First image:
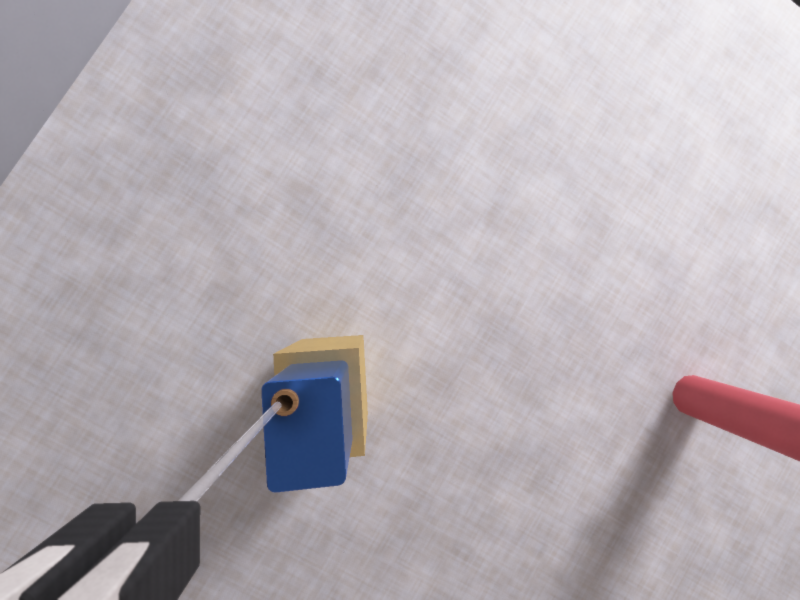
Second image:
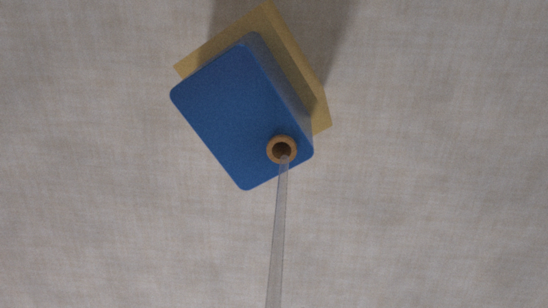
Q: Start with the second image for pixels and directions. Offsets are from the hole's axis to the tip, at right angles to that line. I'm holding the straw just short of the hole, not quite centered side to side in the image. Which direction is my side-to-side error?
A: Rightward.
